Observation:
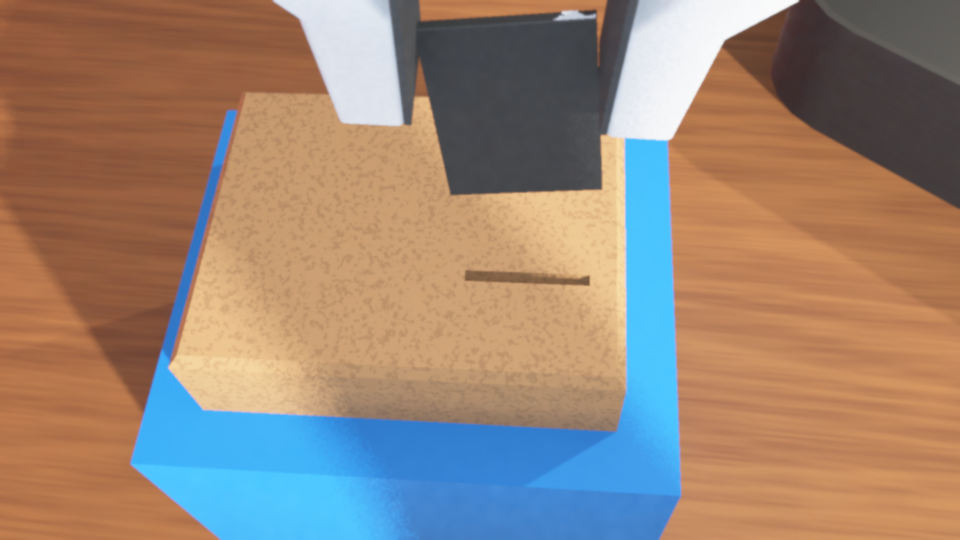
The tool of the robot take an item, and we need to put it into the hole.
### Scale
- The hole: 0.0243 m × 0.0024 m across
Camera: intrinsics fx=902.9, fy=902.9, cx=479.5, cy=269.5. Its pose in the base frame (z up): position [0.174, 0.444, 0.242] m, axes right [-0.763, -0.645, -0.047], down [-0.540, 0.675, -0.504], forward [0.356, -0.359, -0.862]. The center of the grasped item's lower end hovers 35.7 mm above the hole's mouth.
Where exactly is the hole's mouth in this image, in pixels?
(527, 277)
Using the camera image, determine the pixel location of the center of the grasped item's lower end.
(526, 188)
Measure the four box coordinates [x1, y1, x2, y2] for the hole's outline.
[464, 270, 590, 286]
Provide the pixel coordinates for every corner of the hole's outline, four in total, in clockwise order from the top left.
(465, 270), (590, 275), (589, 286), (464, 280)
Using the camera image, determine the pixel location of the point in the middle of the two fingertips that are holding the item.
(507, 82)
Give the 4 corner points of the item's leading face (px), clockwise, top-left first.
(451, 186), (602, 181), (602, 190), (450, 196)
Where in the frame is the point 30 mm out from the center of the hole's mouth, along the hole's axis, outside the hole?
(526, 188)
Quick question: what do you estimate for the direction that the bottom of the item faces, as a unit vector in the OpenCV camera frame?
[0.13, 0.62, 0.77]
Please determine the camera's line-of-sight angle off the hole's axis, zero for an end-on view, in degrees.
30
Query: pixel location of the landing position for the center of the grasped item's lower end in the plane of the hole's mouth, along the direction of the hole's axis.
(526, 296)
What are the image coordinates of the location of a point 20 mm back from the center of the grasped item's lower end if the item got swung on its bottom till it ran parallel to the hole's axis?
(525, 105)
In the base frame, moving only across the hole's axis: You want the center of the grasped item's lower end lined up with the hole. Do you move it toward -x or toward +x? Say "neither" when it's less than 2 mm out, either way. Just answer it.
+x
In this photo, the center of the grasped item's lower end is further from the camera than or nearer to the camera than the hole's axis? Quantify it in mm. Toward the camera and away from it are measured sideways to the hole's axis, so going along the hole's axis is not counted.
4.2 mm nearer
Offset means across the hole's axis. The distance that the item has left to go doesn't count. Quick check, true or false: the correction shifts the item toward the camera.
False
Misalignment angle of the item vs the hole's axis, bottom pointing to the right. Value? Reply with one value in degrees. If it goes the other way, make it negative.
5
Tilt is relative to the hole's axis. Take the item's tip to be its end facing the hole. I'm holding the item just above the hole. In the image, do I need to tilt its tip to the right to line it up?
No
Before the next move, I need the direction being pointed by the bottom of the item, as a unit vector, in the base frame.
[-0.16, 0.06, -0.99]
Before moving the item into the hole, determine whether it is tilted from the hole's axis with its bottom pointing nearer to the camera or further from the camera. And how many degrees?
8° nearer
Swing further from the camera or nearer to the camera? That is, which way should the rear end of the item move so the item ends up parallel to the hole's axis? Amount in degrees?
8° nearer
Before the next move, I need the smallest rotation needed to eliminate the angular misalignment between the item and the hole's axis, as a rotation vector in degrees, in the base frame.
[-3, -9, 0]
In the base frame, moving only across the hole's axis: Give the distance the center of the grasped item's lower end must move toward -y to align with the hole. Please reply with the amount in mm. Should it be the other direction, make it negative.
3.3
